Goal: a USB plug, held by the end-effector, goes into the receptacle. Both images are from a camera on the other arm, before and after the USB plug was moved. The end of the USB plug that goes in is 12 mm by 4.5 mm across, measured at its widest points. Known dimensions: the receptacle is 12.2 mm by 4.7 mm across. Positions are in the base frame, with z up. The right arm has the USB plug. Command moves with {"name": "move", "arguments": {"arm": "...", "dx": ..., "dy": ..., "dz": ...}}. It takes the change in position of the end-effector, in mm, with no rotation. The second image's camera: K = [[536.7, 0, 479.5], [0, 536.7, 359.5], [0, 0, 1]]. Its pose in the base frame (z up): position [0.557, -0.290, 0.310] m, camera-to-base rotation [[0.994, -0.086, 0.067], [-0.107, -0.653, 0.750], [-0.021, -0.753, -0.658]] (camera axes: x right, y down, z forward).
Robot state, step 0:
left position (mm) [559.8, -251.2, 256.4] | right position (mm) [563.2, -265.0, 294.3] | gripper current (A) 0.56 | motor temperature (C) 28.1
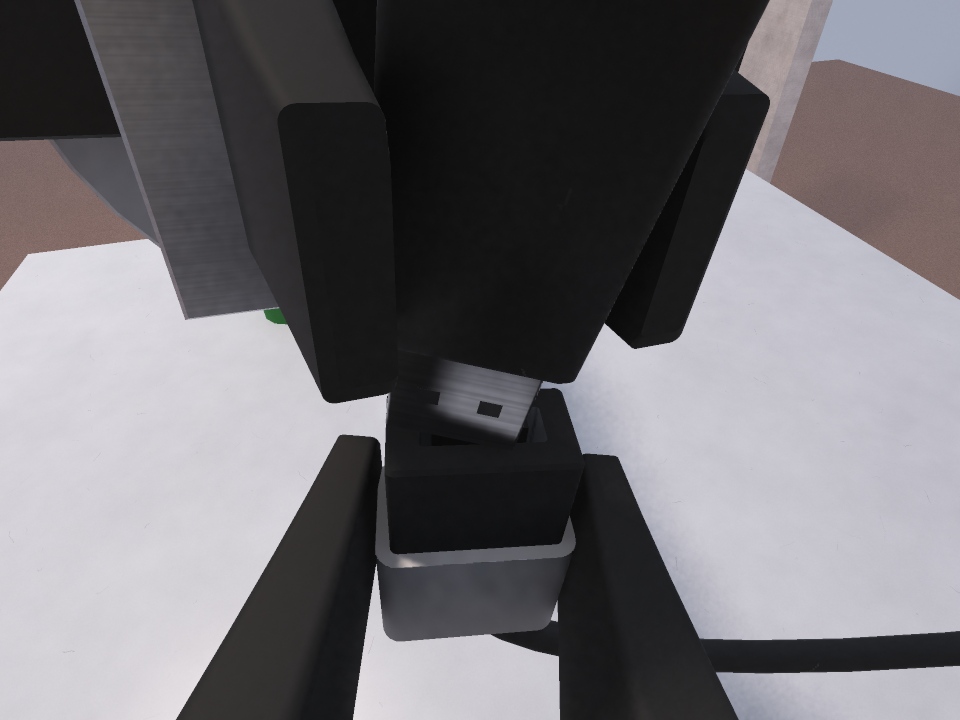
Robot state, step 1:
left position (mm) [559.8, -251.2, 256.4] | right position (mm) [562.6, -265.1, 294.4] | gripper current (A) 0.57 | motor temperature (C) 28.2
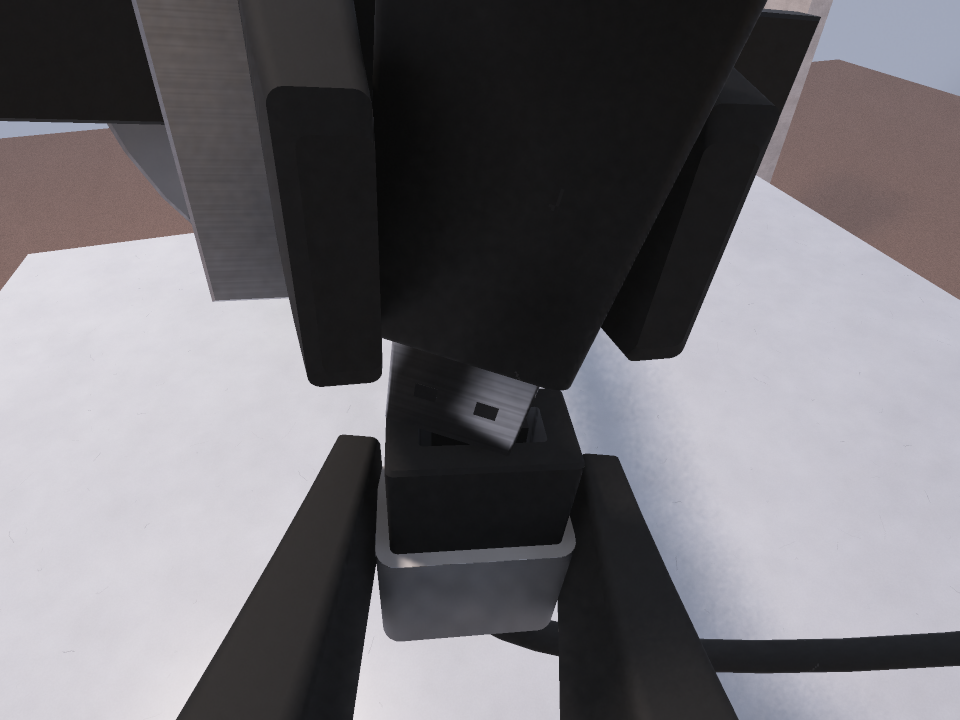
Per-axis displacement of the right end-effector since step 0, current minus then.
[-0.6, -0.1, 0.1]
